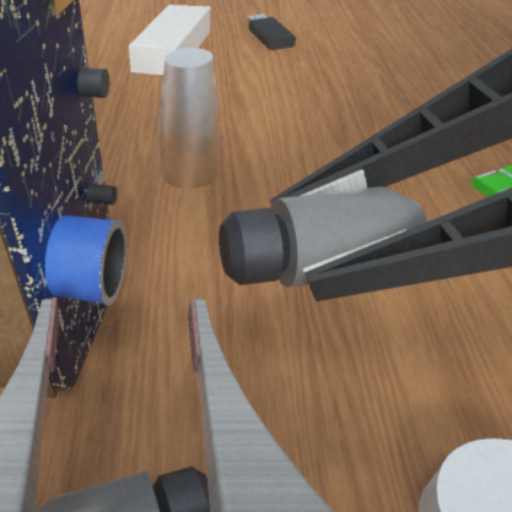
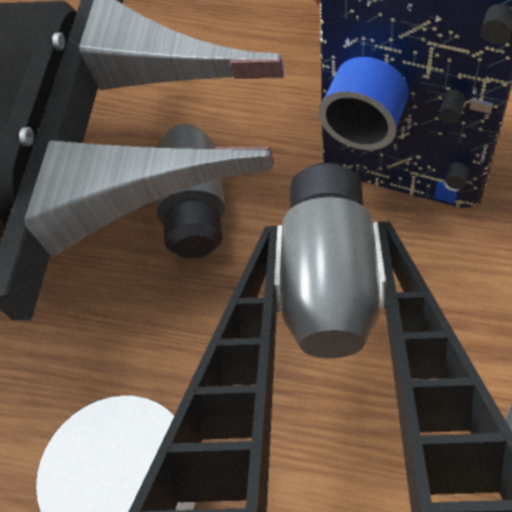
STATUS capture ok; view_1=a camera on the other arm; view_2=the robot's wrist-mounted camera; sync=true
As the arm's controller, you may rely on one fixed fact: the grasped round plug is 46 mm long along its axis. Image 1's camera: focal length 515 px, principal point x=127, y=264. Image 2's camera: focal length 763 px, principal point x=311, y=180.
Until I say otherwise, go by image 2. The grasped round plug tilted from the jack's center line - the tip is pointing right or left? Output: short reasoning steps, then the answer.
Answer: Tip at x=325, y=177
30 mm back along its center line: x=329, y=281
If it were straight, that would be at x=282, y=274
The difference has a component of 45.6 px right
At about 4.35 px/mm, that's 45.6 / 4.35 = 10.5 mm
Its rear end leans asin(10.5 / 30) = 20° that way, so its tip points left
=> left

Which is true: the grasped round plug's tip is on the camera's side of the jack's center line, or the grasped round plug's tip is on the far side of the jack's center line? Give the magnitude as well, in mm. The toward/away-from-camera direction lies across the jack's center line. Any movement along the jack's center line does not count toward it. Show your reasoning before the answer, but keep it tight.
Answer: Image 2: tip at x=325, y=177, jack at x=356, y=121
Image 1: tip at x=224, y=249, jack at x=114, y=262
Let g be the gap along the axis, d the offset away from image 2's camera, and s the offset to the right in image 2
s ≈ -1.5 mm
In image 2 it looks 16.2 mm out along the axis: 0.76 g + 0.65 d = 16.2
In image 1 it looks -6.7 mm across the axis (down is positive): 0.86 d - 0.51 s = -6.7
Solving: g = 28.7 mm, d = -8.7 mm
=> 8.7 mm to the camera's side
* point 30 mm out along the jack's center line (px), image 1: x=227, y=278
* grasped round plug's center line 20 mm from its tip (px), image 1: x=305, y=240
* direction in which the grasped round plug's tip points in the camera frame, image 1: [-0.99, 0.12, -0.01]
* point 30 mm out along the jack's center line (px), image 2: x=321, y=201
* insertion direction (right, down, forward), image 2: [0.34, -0.74, 0.57]
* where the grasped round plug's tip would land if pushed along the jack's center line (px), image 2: x=360, y=100
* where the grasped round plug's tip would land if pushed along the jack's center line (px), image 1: x=111, y=236

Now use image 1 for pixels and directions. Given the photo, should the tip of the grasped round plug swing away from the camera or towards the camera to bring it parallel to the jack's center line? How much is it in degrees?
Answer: 16° away

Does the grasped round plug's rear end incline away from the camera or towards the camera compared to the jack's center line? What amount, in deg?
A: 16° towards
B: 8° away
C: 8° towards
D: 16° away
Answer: D
